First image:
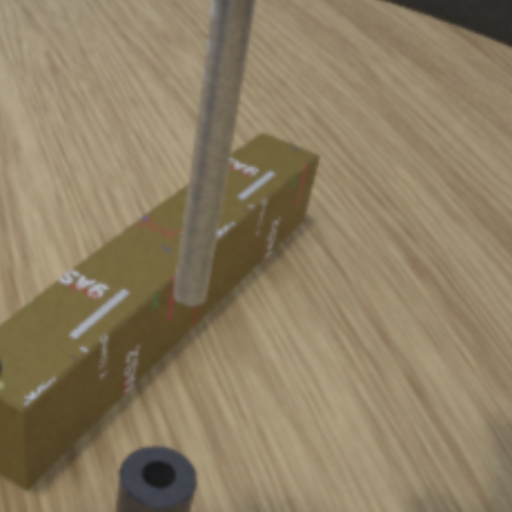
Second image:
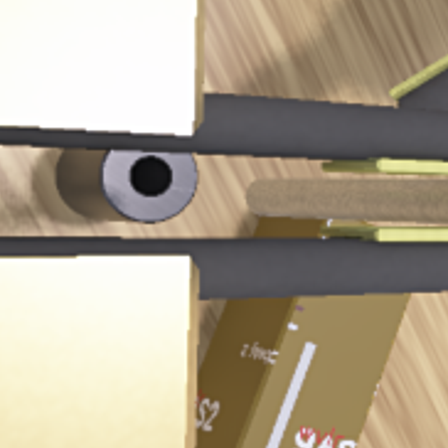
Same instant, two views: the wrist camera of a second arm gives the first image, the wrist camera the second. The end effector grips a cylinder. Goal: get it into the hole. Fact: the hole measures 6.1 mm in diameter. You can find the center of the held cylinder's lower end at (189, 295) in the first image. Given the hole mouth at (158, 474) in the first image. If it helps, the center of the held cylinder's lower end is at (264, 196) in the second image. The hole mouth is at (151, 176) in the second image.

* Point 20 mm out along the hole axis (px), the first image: (172, 394)
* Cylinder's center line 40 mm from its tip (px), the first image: (230, 25)
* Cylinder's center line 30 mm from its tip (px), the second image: (387, 199)
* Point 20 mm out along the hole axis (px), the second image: (206, 176)
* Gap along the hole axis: 37.6 mm
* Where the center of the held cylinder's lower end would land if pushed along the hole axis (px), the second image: (151, 194)
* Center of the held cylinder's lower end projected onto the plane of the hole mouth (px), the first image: (161, 463)
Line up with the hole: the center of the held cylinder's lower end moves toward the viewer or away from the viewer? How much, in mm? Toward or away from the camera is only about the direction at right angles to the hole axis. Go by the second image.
0.0 mm
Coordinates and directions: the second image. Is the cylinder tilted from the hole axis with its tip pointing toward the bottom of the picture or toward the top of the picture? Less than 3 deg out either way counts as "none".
none
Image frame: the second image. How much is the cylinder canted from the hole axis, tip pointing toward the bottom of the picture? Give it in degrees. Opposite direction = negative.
0
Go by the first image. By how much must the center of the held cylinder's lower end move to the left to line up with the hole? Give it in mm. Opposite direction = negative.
0.1
